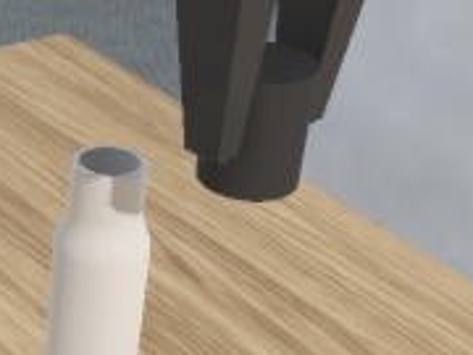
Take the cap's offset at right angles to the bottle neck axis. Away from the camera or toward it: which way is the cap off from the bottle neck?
toward

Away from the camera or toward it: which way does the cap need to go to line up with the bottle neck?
away

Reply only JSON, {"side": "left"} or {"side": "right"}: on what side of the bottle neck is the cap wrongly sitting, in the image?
{"side": "right"}

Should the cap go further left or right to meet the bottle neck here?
left

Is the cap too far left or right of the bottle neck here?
right
